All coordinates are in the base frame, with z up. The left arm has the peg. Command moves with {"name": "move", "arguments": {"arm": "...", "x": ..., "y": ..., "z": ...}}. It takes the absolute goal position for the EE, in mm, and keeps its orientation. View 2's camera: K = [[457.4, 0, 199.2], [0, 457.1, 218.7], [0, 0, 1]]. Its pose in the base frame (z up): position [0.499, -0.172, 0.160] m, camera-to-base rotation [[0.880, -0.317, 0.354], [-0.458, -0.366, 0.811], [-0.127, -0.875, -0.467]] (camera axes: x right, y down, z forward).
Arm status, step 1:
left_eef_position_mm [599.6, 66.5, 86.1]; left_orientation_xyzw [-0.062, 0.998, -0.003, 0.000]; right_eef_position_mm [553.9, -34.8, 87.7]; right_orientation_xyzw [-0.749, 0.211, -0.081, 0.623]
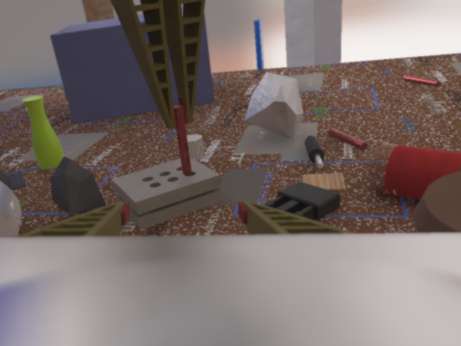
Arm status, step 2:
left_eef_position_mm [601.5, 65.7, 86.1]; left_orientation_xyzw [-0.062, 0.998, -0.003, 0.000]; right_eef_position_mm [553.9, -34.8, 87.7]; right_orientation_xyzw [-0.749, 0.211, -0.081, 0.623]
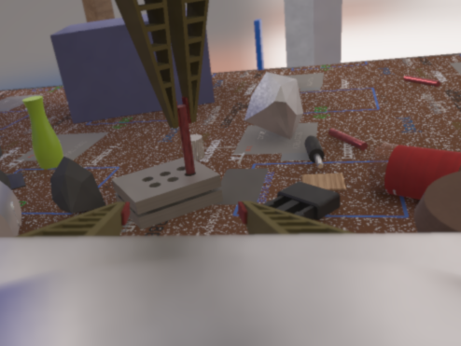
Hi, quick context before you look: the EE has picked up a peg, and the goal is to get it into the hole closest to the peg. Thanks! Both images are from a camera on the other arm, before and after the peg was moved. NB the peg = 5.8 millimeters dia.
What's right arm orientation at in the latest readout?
[-0.749, 0.211, -0.081, 0.623]
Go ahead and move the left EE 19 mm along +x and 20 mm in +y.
{"name": "move", "arguments": {"arm": "left", "x": 620.5, "y": 85.7, "z": 86.1}}
